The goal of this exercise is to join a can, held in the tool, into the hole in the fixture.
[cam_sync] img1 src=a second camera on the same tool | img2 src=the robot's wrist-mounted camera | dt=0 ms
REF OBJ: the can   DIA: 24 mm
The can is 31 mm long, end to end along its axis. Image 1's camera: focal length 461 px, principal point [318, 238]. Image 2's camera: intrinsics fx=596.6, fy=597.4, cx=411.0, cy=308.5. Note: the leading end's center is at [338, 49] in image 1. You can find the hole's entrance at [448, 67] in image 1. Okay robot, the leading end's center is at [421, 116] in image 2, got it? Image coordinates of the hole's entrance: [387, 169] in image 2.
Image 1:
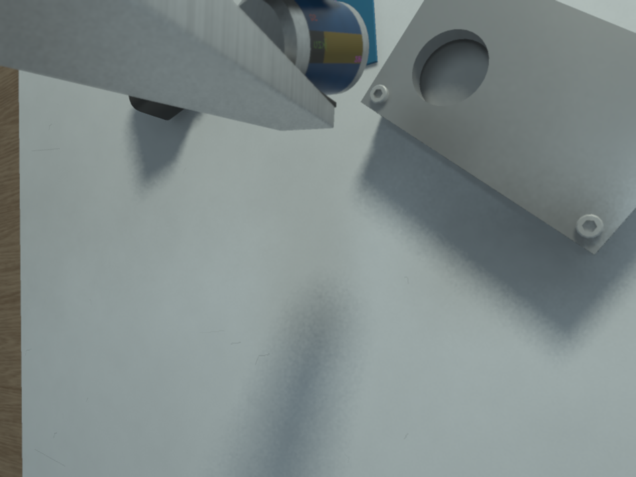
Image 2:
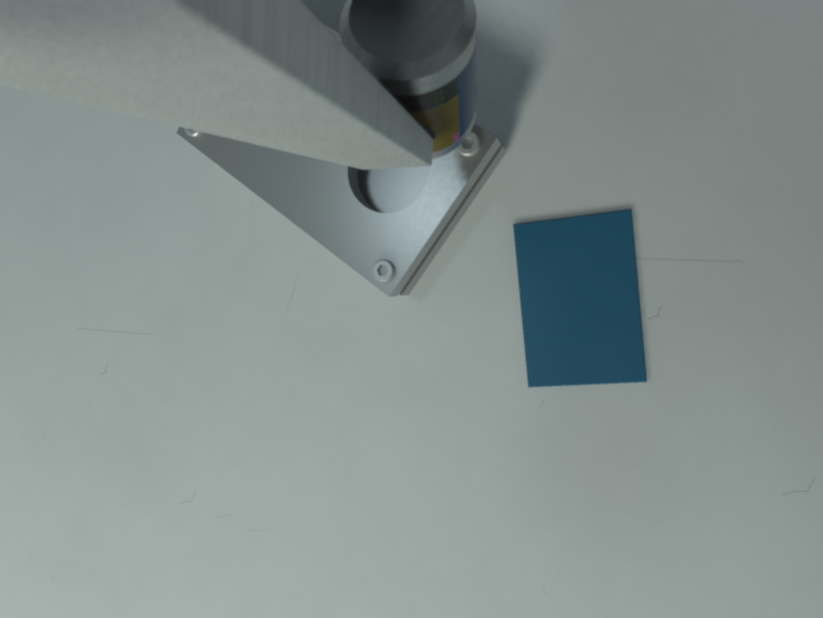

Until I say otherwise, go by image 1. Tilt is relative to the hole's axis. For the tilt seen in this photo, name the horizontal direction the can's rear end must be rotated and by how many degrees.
Right, 12°

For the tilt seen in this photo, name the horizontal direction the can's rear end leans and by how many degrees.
Left, 12°

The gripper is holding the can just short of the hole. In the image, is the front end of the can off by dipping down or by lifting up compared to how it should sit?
up

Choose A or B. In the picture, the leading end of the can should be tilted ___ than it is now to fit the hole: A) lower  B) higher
A

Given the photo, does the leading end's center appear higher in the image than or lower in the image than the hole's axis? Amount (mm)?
Lower, 3.3 mm

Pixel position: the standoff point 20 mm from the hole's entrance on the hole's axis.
[429, 42]

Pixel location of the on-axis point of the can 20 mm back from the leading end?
[288, 47]

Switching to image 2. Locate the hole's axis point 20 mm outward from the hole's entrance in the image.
[361, 156]

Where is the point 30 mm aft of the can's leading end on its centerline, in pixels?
[406, 17]

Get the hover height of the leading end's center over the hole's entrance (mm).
36.1 mm

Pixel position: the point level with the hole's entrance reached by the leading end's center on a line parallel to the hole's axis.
[458, 150]

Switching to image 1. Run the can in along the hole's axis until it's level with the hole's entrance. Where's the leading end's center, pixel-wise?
[388, 90]
